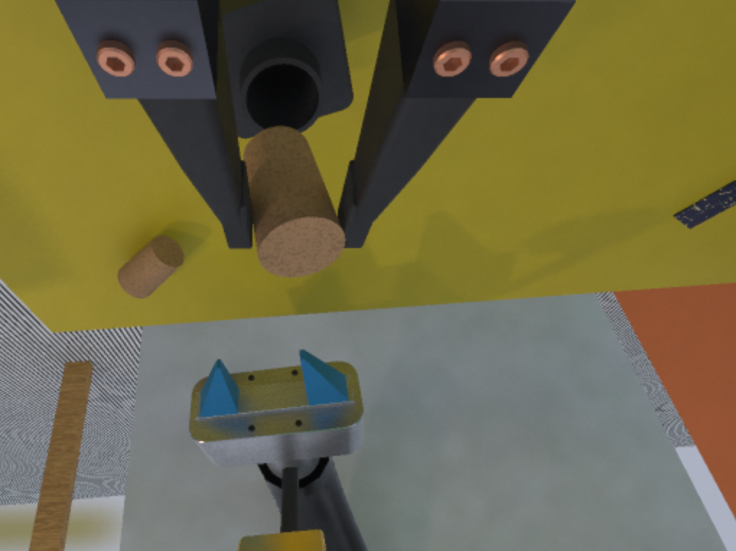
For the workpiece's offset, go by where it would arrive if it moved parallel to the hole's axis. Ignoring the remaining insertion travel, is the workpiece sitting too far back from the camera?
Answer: Yes.

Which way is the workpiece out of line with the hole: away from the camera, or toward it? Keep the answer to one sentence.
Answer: It is out of line away from the camera.

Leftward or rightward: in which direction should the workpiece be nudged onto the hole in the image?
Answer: Rightward

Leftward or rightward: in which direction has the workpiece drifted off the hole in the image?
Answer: Leftward

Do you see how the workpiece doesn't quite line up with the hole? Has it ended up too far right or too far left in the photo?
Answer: It's ended up too far left.

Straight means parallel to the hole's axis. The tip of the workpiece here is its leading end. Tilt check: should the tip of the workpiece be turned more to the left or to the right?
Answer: right

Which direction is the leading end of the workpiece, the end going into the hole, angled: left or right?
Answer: left

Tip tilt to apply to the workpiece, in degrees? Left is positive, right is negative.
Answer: -7°
